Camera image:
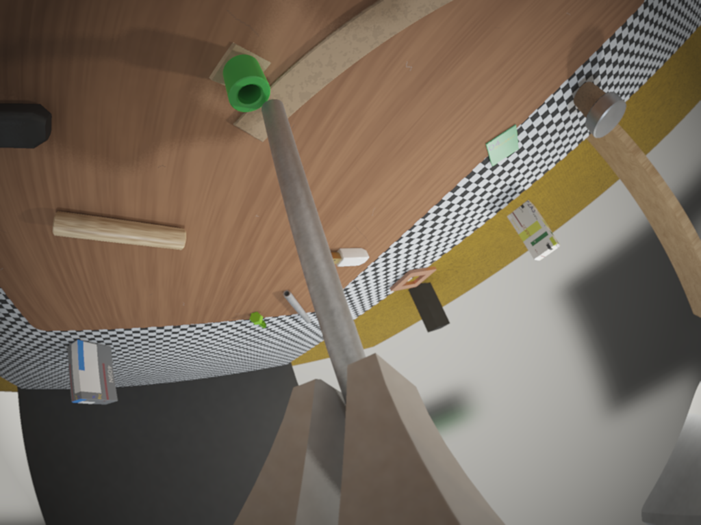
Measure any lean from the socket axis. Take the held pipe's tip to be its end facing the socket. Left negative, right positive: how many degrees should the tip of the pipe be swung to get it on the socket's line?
-5°
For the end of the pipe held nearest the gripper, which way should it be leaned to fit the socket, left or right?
right
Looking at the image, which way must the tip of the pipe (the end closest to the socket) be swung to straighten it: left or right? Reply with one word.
left
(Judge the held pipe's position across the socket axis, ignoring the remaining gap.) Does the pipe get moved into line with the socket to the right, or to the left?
left
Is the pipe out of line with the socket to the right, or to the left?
right
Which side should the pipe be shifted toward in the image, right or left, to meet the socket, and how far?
Left, 5.5 mm
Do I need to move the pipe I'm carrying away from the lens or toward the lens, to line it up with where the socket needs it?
I need to move it toward the lens.
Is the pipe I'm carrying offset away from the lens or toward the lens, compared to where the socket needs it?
It's offset away from the lens.
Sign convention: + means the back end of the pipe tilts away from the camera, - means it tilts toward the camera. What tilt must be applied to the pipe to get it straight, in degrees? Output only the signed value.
-3
